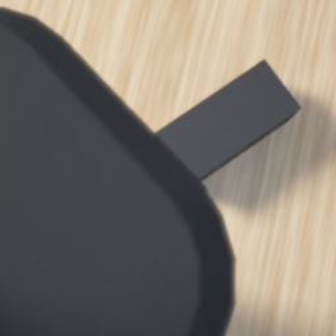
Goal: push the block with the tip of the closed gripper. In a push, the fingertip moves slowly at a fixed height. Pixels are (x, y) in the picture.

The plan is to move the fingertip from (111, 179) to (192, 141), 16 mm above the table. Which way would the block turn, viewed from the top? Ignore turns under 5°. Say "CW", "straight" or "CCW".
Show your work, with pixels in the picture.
In the picture, it goes mostly right.
The center of mass is at (224, 127).
The push's line passes through the center of mass.
Pushing right, through the center of mass, slides it with almost no turn.
Answer: straight
